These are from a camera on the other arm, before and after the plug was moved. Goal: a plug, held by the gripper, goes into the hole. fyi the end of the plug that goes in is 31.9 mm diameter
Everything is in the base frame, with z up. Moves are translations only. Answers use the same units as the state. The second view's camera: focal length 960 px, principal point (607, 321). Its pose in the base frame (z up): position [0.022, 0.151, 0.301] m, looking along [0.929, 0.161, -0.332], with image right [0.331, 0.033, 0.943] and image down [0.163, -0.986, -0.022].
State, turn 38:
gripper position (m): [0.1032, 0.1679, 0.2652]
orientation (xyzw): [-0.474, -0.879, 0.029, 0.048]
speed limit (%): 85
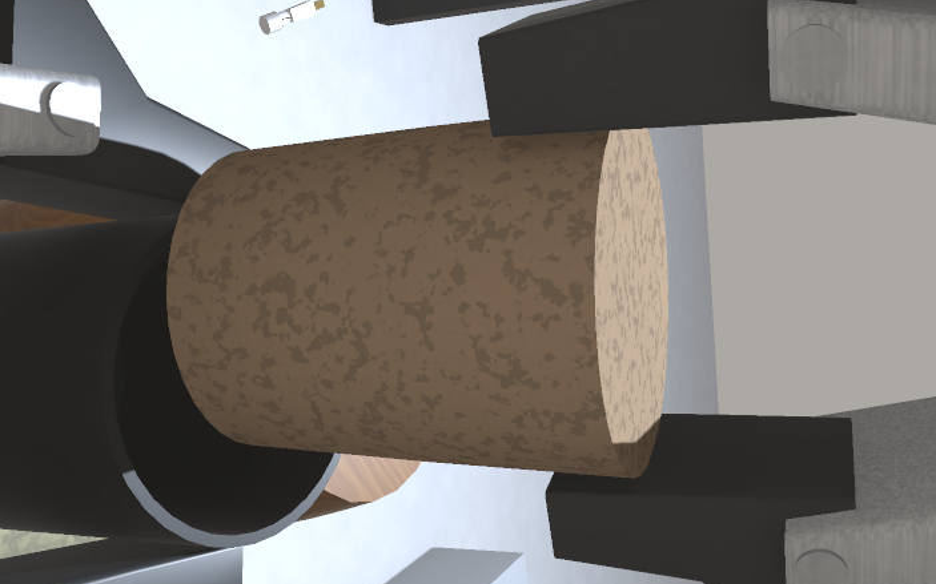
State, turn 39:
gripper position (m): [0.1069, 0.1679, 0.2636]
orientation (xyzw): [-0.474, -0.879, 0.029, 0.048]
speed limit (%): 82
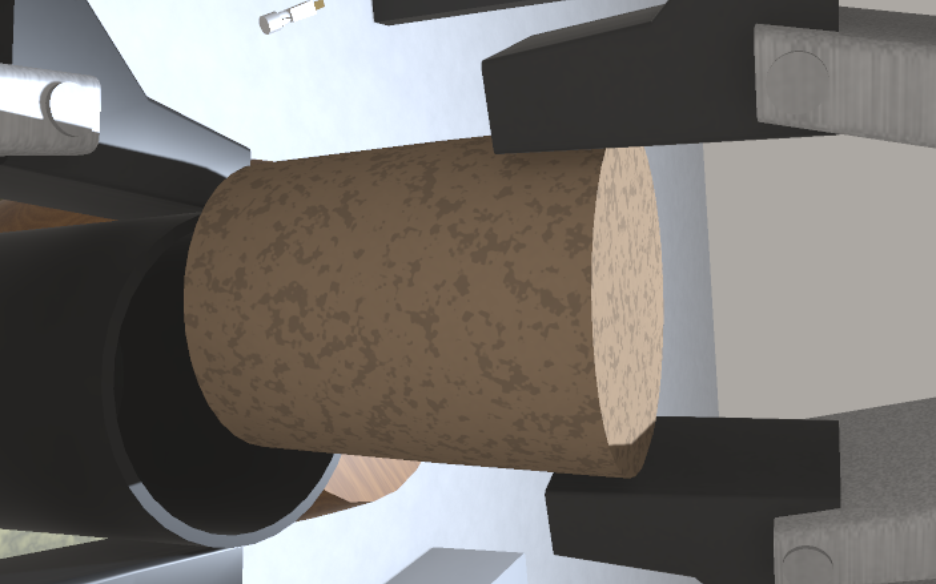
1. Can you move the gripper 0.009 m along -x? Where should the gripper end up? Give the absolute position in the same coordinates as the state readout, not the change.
[0.0979, 0.1679, 0.2636]
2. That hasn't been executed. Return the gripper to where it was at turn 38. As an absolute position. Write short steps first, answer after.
Now at [0.1069, 0.1679, 0.2636]
Move by [-0.0037, 0.0000, 0.0016]
x: 0.1069 - 0.0037 = 0.1032
y: 0.1679 + 0.0000 = 0.1679
z: 0.2636 + 0.0016 = 0.2652
Answer: [0.1032, 0.1679, 0.2652]
